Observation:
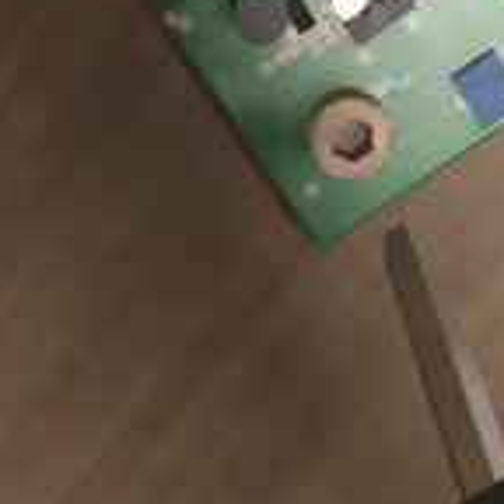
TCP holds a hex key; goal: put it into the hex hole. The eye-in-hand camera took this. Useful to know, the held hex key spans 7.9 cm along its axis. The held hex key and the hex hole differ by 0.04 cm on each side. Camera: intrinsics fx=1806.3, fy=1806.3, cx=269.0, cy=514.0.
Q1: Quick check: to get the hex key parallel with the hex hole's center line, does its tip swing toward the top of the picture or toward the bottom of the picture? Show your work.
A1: Tip at [403, 242]
30 mm back along its center line: [450, 378]
If it were straight, that would be at [441, 320]
The difference has a component of 60.4 px toward the bottom of the picture
At about 9.31 px/mm, that's 60.4 / 9.31 = 6.5 mm
Its back end leans asin(6.5 / 30) = 13° that way, so its tip points toward the top of the picture
So: Down
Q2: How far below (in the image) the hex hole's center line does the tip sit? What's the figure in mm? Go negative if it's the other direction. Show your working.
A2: Tip at [403, 242], hex hole at [352, 139]
Gap along the axis ≈ 43.9 mm
Pushed straight in, it lands at [363, 159]
Its miss has a component of 20.1 px toward the bottom of the picture
Scale that way ≈ 7.2 px/mm
Offset = 20.1 / 7.2 = 2.8 mm
So: 2.8
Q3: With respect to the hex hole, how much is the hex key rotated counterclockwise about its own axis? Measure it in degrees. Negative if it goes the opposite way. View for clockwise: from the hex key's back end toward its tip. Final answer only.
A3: -1
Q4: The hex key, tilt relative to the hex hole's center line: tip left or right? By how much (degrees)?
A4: Left, 2°
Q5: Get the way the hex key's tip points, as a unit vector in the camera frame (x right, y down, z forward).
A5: [-0.10, -0.59, 0.80]
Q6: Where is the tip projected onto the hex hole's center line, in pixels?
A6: [390, 219]
